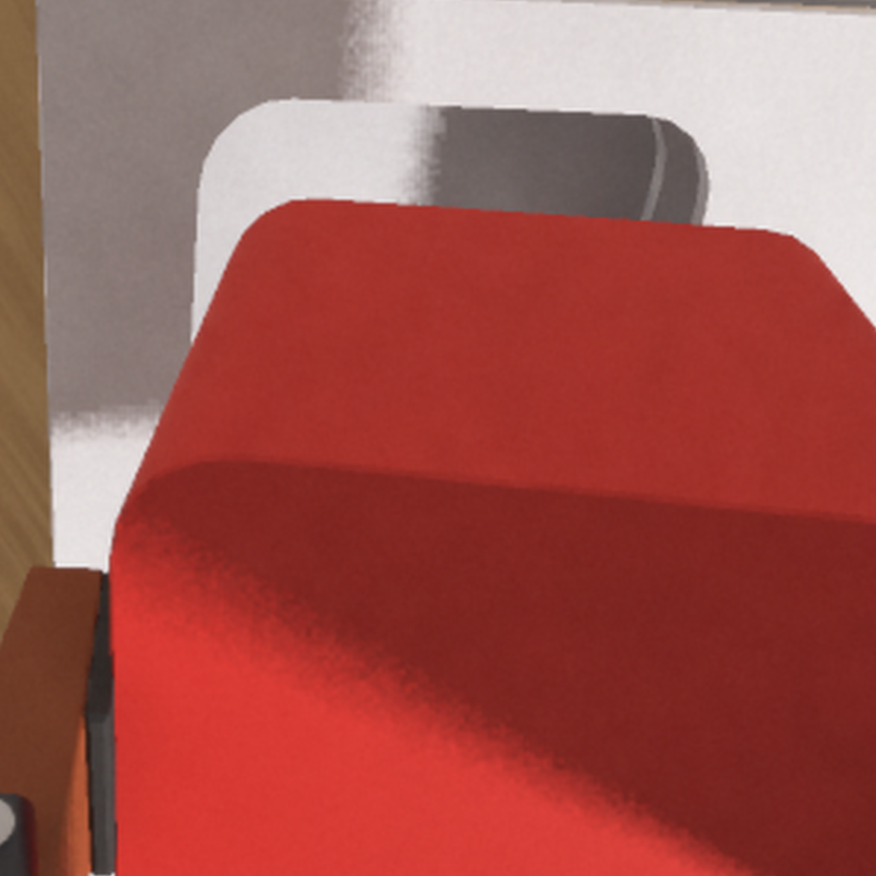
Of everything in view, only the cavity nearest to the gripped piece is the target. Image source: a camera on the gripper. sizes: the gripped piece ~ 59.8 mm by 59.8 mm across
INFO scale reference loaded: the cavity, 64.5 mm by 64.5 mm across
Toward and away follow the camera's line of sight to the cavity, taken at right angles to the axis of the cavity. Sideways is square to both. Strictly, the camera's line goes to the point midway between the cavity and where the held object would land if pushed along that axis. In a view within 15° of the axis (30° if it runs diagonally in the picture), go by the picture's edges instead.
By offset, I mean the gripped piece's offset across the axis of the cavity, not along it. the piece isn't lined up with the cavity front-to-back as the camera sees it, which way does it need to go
forward, toward the camera

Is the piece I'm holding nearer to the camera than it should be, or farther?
It's farther than it should be.

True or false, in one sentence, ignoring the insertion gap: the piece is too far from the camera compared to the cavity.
True, it is too far from the camera.

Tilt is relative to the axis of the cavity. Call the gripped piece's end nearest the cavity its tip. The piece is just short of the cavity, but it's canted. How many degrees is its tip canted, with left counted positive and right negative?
-8°

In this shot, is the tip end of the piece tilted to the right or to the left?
It's tilted to the right.

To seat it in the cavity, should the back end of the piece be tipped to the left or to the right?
right

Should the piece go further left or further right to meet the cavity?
left
